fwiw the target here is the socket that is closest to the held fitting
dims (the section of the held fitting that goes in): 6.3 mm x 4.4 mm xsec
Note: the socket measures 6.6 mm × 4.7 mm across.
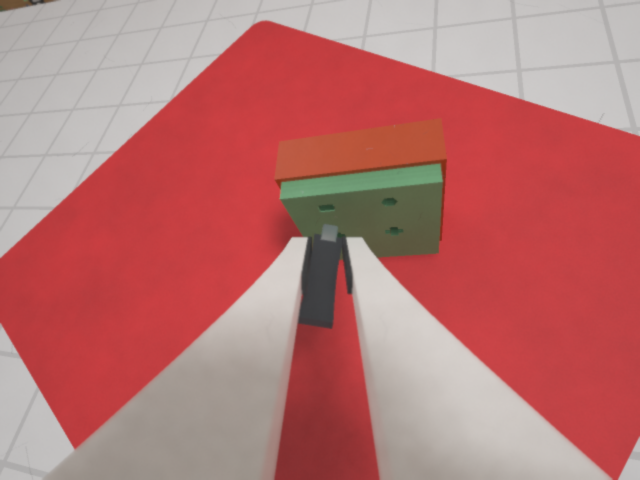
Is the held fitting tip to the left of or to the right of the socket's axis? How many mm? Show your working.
Tip at (330, 228), socket at (326, 208)
Gap along the axis ≈ 9.9 mm
Pushed straight in, it lands at (331, 208)
Its miss has a component of 4.4 px to the right
Scale that way ≈ 2.32 px/mm
Offset = 4.4 / 2.32 = 1.9 mm
Answer: right, 1.9 mm
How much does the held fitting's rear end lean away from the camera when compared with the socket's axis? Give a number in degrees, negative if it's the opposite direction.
-20
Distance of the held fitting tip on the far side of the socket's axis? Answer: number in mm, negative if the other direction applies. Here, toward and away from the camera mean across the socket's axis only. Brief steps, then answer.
Tip at (330, 228), socket at (326, 208)
Gap along the axis ≈ 9.9 mm
Pushed straight in, it lands at (331, 208)
Its miss has a component of 0.3 px further from the camera
Scale that way ≈ 1.24 px/mm
Offset = 0.3 / 1.24 = 0.2 mm
Answer: 0.2
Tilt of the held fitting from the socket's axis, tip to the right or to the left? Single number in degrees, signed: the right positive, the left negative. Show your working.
Tip at (330, 228)
30 mm back along its center line: (321, 283)
If it were straight, that would be at (327, 297)
The difference has a component of 6.7 px to the left
At about 2.69 px/mm, that's 6.7 / 2.69 = 2.5 mm
Its rear end leans asin(2.5 / 30) = 5° that way, so its tip points to the right
Answer: 5
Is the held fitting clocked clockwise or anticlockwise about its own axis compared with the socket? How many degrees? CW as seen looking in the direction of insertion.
Unclear from this view: probably between 23° clockwise and 7° anticlockwise. I'd look again from closer, or from another side.
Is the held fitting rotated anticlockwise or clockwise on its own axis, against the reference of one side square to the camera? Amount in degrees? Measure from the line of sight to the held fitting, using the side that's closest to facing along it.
Unclear from this view: probably between 10° clockwise and 20° anticlockwise. I'd look again from closer, or from another side.
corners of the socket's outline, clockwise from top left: (317, 206), (332, 204), (335, 210), (320, 211)
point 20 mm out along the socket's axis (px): (324, 249)
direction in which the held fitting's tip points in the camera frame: [0.11, -0.68, 0.73]
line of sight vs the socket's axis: 58°
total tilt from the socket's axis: 20°
